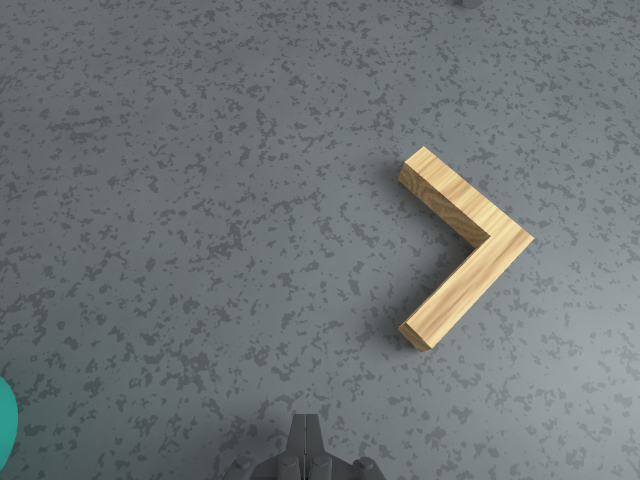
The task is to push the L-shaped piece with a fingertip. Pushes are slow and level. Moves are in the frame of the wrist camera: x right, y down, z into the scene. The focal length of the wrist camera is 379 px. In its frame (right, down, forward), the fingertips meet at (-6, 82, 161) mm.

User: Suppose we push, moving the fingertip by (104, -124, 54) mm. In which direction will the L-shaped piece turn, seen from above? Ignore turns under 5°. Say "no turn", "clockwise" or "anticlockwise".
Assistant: clockwise

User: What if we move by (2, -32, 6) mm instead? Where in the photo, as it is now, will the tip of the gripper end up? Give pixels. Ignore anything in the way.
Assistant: (310, 353)
